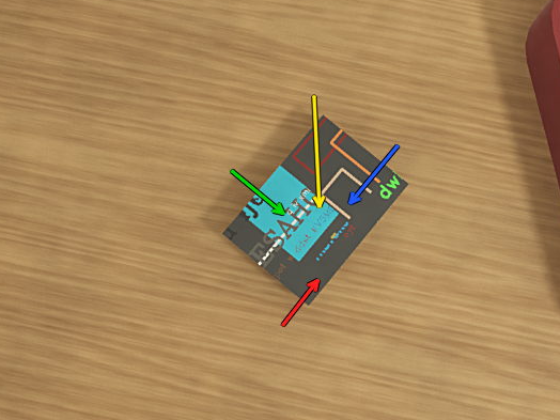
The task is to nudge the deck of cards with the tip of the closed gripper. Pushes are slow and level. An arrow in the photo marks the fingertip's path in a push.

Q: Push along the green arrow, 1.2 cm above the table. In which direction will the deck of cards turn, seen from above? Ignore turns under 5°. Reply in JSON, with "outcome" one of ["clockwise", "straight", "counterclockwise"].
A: {"outcome": "counterclockwise"}
